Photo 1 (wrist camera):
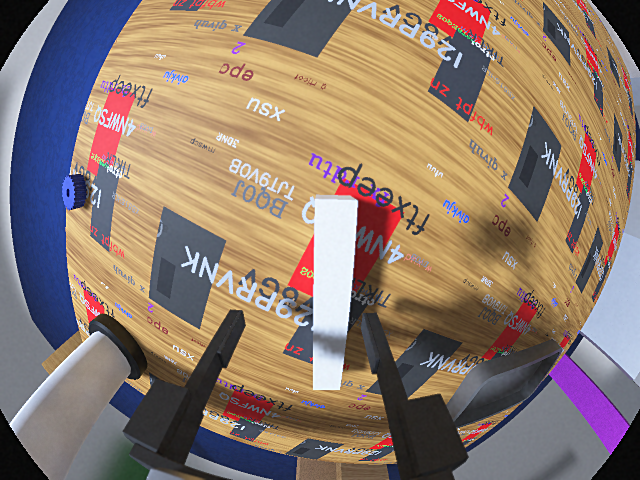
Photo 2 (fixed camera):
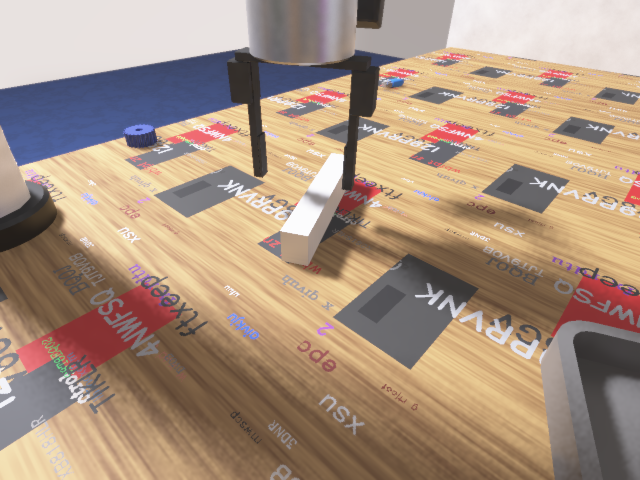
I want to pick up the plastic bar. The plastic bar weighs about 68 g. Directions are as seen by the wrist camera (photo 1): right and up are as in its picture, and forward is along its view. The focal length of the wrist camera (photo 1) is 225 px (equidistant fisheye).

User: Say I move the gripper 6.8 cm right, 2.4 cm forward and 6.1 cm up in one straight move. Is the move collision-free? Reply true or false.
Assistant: false

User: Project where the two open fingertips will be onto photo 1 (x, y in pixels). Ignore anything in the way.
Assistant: (356, 216) and (446, 219)
